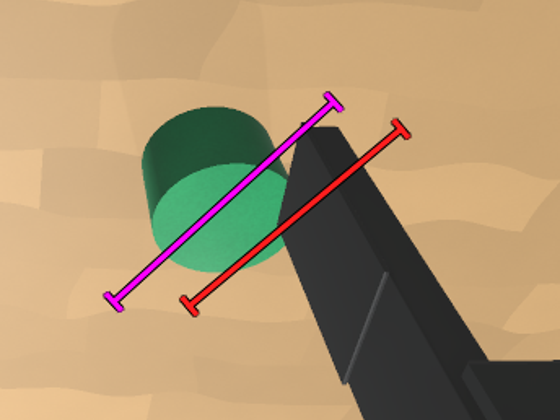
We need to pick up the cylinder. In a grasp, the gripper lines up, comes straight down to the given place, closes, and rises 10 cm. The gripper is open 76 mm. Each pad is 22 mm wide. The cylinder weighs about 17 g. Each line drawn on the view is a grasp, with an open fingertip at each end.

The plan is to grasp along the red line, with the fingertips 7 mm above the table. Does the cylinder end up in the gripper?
No
